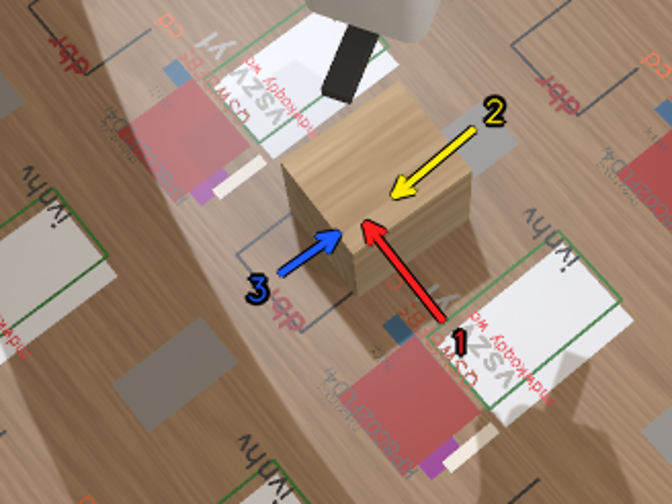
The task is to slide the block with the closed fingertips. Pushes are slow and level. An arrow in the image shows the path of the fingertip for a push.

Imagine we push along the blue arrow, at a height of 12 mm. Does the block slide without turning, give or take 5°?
Yes.
